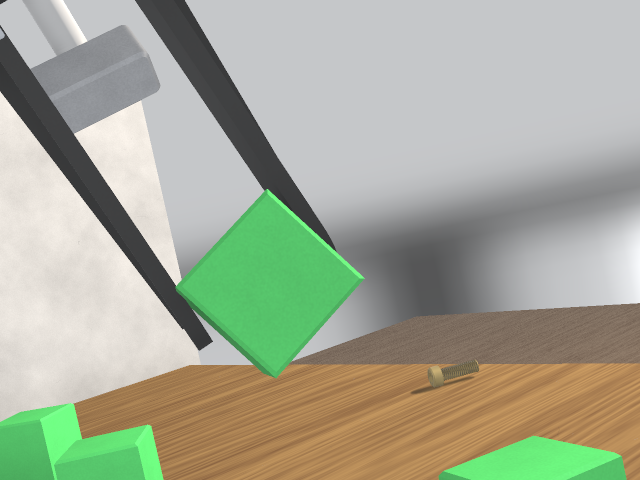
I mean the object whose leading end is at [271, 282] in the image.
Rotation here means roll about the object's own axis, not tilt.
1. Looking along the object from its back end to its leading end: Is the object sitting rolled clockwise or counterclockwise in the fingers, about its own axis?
Clockwise
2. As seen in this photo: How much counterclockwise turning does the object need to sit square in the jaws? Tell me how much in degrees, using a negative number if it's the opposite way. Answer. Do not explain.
-14
